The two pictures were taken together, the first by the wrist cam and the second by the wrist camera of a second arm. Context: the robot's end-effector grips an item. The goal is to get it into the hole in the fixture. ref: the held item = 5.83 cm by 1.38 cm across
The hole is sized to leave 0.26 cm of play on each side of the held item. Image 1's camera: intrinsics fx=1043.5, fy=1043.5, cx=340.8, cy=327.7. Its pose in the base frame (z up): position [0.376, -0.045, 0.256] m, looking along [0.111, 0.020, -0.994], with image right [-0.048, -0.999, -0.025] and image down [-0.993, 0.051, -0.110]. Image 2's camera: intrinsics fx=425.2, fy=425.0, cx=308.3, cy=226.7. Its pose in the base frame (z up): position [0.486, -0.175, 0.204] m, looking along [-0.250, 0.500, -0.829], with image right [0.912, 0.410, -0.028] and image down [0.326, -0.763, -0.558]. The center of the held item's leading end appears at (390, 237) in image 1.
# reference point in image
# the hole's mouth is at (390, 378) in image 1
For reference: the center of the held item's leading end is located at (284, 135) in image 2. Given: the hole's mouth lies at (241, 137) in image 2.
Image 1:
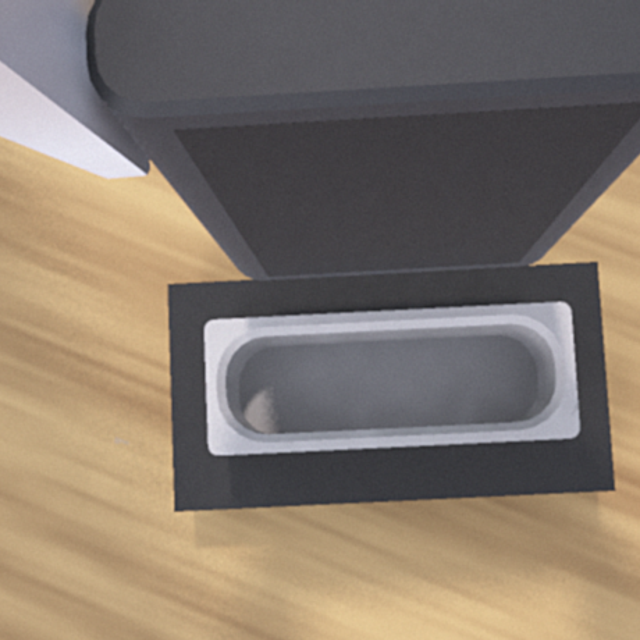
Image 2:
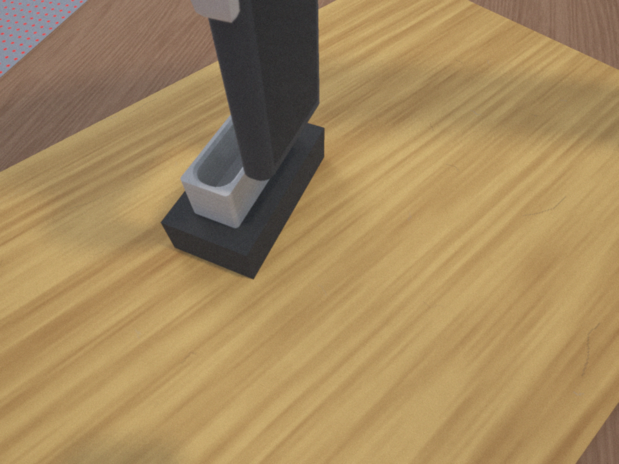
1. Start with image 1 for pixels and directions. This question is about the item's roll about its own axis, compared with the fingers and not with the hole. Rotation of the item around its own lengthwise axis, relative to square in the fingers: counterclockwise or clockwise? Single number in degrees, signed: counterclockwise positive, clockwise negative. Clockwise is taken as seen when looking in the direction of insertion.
-1

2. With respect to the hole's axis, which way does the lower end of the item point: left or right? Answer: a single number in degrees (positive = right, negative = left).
0

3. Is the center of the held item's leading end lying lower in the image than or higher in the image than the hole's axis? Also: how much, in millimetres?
25.2 mm higher

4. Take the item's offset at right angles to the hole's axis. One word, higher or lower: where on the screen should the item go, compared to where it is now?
lower

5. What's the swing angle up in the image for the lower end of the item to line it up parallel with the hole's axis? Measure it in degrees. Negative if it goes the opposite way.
0

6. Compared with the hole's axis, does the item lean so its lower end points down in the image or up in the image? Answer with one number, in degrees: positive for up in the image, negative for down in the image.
0

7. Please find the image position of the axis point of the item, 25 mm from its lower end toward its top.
(393, 207)

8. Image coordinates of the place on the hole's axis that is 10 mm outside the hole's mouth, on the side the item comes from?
(391, 375)

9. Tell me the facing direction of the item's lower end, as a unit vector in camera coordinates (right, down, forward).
[0.03, 0.10, 0.99]

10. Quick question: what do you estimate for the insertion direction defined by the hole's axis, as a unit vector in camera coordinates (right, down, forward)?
[0.03, 0.11, 0.99]

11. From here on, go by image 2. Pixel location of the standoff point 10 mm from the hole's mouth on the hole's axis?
(237, 121)

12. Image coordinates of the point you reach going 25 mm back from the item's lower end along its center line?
(279, 89)

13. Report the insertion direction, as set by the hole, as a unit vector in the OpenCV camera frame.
[0.03, 0.56, 0.83]

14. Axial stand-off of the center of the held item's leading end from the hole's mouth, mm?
11.2 mm

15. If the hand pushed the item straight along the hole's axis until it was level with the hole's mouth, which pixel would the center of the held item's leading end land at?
(286, 152)

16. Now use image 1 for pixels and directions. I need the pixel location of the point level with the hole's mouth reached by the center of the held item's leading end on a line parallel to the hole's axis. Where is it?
(389, 248)

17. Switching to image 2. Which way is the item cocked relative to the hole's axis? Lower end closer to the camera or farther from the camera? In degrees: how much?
0 degrees

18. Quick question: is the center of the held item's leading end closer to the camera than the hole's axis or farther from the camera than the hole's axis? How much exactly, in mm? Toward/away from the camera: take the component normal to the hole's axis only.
15.1 mm closer

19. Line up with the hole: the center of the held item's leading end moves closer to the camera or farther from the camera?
farther
